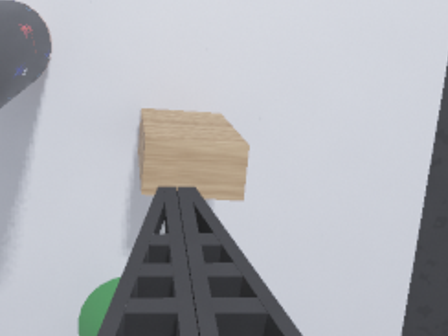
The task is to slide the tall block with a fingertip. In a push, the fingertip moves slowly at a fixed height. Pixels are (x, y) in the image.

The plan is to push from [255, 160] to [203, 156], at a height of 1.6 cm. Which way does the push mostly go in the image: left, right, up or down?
left

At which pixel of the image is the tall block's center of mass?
[186, 148]

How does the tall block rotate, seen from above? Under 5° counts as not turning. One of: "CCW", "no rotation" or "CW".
CW
